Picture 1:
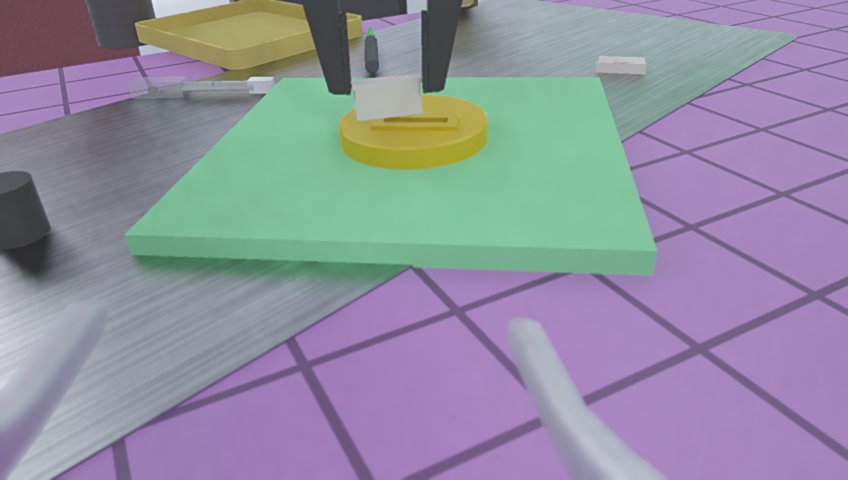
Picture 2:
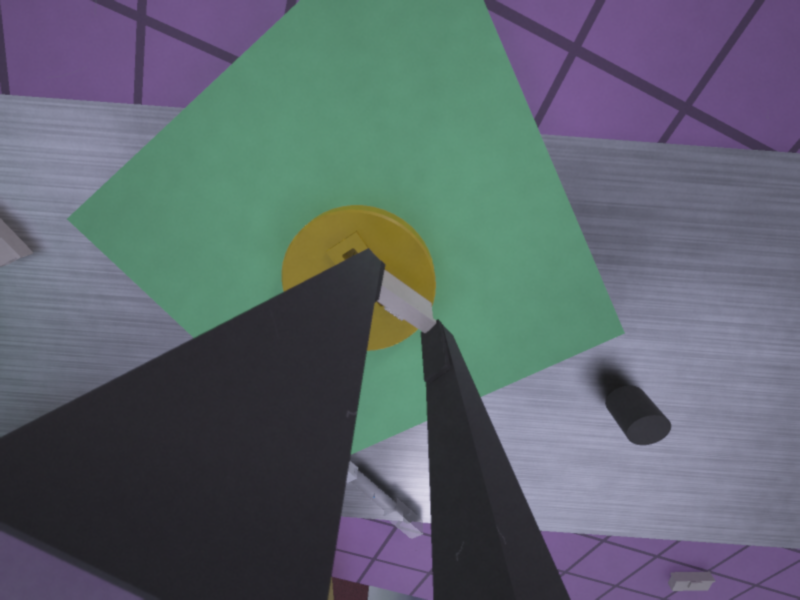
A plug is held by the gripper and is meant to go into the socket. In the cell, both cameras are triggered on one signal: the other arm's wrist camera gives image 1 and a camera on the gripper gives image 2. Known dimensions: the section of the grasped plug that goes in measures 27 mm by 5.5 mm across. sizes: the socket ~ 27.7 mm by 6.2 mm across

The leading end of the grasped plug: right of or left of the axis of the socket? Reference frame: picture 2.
Right
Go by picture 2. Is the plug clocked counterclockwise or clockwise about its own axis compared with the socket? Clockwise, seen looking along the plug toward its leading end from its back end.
Counterclockwise
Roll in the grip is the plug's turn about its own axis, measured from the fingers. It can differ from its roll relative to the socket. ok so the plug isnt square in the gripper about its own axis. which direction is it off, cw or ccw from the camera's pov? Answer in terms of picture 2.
ccw
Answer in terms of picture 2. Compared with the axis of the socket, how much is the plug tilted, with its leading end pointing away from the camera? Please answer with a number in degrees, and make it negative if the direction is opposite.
0
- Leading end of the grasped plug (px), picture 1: [389, 115]
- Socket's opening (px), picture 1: [415, 119]
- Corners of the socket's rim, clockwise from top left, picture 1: [385, 117], [448, 117], [446, 122], [382, 122]
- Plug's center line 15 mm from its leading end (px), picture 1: [386, 79]
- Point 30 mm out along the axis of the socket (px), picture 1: [411, 49]
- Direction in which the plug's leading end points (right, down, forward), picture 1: [0.04, 0.86, 0.51]
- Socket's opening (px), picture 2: [367, 278]
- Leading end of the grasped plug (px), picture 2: [401, 289]
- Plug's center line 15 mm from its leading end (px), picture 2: [400, 307]
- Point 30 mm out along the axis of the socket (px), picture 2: [357, 314]
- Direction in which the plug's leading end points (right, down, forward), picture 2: [0.03, -0.45, 0.89]
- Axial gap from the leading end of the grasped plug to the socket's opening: 5.9 mm
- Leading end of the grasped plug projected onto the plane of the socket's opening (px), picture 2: [401, 283]
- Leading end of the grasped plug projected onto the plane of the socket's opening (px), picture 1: [390, 128]
